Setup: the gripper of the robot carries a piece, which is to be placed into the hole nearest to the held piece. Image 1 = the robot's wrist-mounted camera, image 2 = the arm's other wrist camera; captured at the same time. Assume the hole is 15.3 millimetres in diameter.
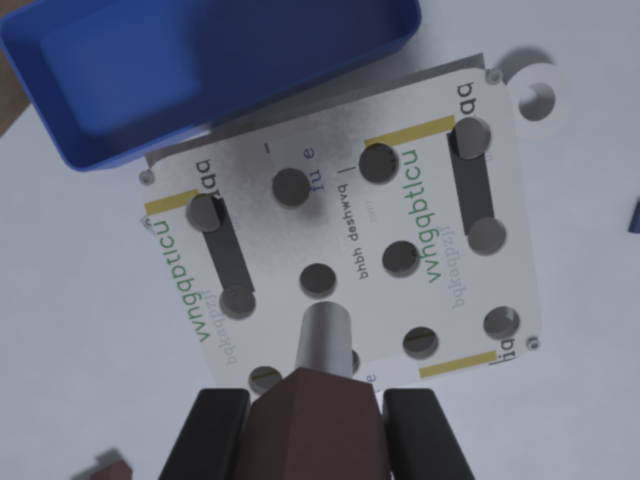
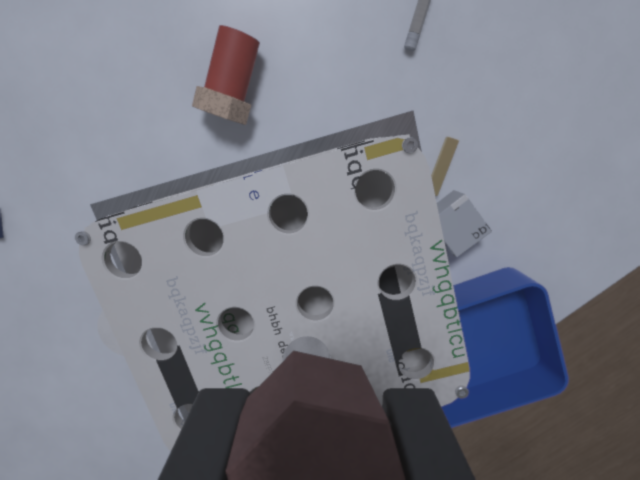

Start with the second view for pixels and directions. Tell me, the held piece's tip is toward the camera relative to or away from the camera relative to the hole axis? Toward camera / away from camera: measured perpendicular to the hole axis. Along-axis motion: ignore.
Away

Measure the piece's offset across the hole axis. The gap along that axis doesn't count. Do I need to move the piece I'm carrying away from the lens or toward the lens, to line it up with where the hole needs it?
I need to move it toward the lens.

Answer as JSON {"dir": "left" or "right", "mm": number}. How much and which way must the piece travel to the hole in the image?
{"dir": "right", "mm": 2.6}

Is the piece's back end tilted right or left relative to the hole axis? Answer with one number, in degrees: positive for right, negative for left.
3

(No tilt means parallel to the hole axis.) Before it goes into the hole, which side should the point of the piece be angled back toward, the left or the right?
It should be angled back toward the right.

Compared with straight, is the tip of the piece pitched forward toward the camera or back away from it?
The tip is pitched back away from the camera.

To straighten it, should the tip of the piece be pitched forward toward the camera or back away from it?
The tip should be pitched forward toward the camera.
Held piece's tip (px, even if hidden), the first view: (326, 319)
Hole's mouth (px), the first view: (317, 281)
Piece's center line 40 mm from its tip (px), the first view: (319, 431)
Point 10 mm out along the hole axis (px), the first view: (317, 290)
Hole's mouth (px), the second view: (315, 304)
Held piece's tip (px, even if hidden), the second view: (306, 358)
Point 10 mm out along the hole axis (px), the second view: (315, 314)
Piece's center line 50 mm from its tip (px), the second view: (316, 450)
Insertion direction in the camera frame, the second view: [0.00, -0.26, 0.96]
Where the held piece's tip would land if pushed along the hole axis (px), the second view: (308, 308)
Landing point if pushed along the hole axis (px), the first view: (324, 277)

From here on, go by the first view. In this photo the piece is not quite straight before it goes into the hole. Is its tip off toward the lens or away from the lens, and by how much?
Toward the lens, 11°
